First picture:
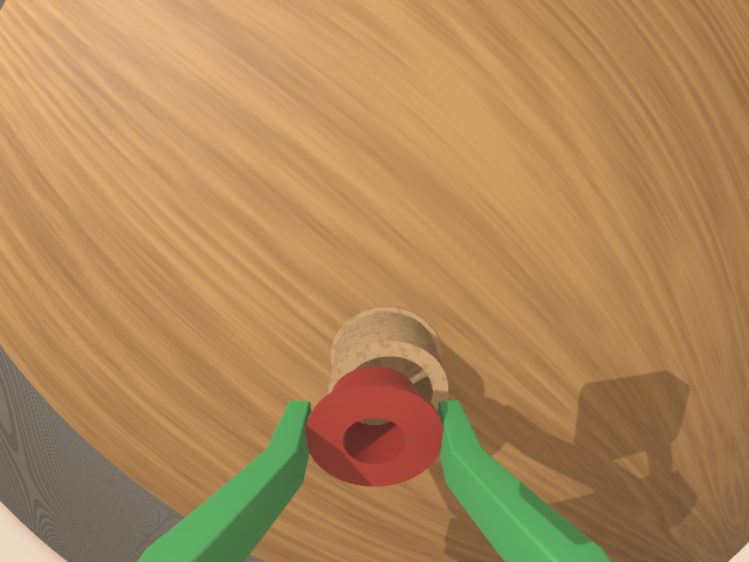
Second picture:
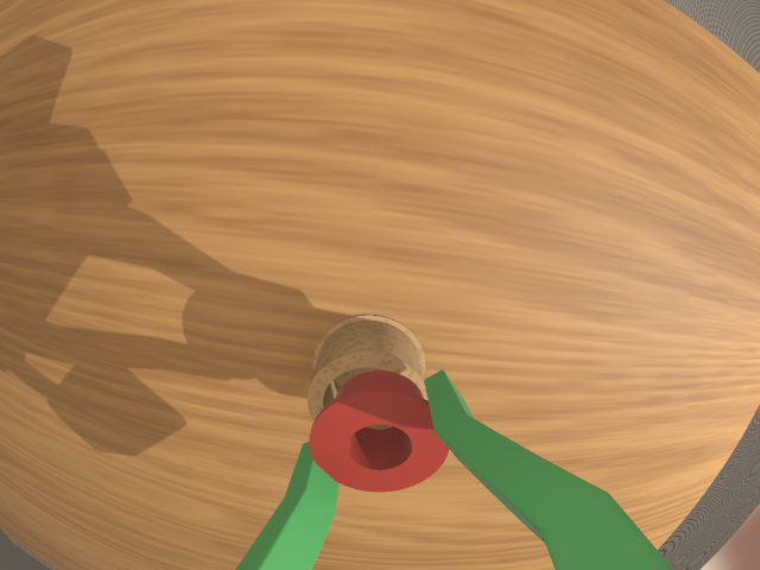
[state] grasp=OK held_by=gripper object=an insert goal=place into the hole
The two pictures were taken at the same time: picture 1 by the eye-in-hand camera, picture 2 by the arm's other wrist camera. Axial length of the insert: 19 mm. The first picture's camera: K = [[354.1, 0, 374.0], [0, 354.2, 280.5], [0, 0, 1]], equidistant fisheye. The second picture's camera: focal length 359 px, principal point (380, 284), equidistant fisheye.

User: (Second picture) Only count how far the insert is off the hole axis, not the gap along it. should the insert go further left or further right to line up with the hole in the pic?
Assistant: further left
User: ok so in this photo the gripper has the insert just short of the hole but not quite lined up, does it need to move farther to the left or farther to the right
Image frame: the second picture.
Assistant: farther to the left
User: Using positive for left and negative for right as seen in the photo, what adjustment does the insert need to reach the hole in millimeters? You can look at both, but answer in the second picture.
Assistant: +3.9 mm
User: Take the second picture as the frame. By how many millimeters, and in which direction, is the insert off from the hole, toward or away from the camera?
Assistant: 2.8 mm toward the camera
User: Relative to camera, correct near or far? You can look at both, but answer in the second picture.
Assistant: Far
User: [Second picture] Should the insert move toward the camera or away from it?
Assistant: away
